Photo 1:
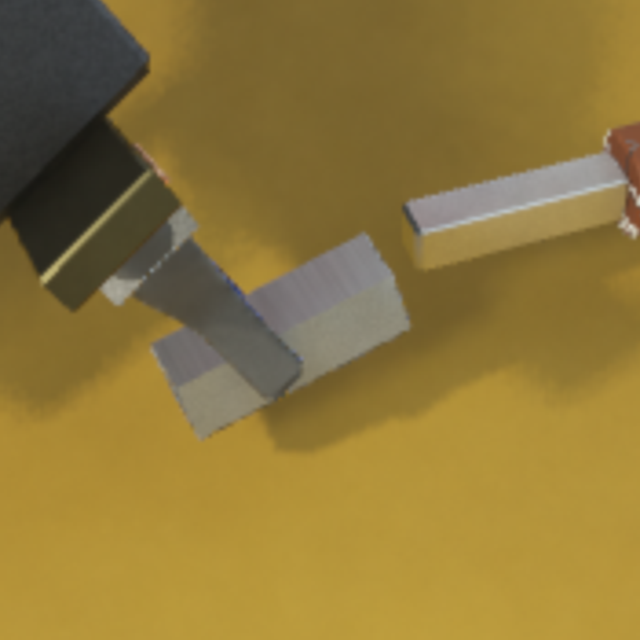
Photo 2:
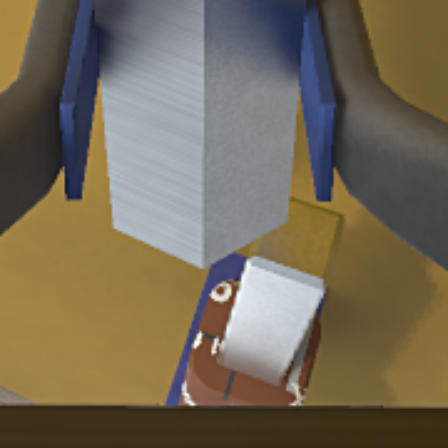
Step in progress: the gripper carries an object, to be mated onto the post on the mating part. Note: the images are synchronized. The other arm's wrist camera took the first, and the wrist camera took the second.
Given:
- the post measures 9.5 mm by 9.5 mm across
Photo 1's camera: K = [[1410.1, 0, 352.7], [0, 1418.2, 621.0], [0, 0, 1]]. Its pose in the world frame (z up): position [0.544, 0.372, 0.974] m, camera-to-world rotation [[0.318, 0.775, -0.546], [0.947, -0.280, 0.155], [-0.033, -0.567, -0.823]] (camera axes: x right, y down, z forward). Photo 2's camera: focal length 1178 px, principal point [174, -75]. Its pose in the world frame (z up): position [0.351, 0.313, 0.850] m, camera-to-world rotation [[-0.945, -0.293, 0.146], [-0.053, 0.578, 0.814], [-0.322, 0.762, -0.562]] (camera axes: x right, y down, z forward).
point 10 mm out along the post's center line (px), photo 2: [310, 202]
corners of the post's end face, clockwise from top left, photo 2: [274, 193], [340, 216], [322, 280], [254, 256]
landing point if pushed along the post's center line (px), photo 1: [431, 272]
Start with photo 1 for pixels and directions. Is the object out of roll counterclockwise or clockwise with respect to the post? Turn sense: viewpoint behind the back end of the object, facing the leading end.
clockwise
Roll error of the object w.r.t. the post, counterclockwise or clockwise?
clockwise
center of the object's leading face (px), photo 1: [384, 284]
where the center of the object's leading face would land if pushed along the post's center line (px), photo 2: [192, 215]
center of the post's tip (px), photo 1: [408, 238]
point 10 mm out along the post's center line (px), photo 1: [358, 251]
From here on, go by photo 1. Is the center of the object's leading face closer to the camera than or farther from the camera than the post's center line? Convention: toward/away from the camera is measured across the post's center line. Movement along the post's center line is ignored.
closer
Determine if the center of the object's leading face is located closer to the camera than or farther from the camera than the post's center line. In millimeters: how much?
10.1 mm closer
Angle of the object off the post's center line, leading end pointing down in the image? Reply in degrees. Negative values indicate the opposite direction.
-12.6
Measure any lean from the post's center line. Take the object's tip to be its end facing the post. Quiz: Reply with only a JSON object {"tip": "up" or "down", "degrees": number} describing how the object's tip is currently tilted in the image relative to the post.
{"tip": "up", "degrees": 12.6}
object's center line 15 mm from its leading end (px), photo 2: [197, 96]
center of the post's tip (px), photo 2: [297, 236]
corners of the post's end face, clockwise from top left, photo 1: [401, 207], [416, 234], [415, 268], [401, 241]
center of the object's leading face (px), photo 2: [198, 184]
